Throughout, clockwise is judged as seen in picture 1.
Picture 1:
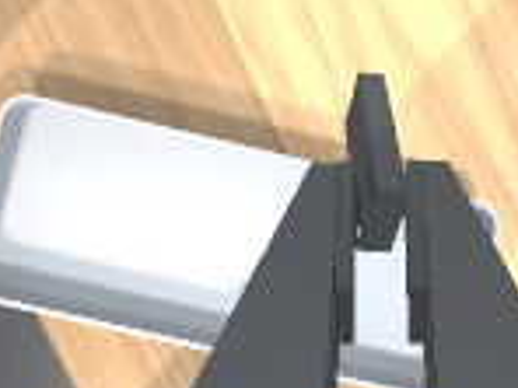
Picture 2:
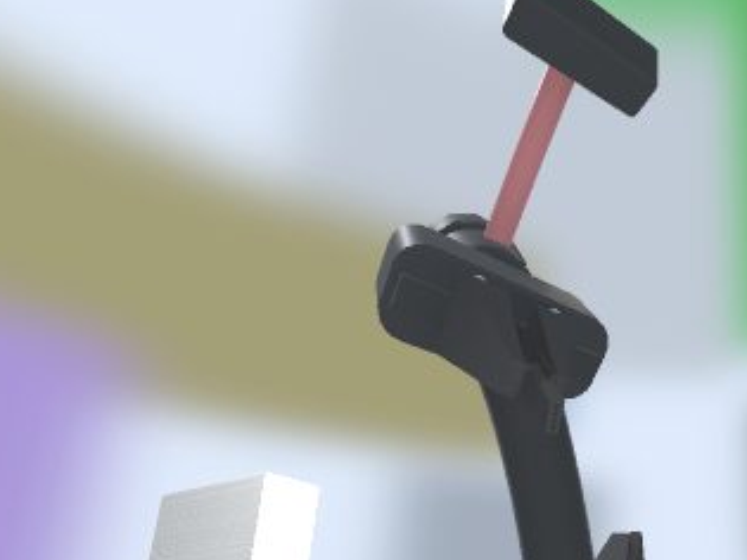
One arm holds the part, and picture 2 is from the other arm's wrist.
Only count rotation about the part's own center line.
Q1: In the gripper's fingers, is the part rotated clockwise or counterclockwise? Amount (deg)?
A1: 13.2 degrees clockwise

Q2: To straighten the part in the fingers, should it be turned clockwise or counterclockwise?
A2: Counterclockwise
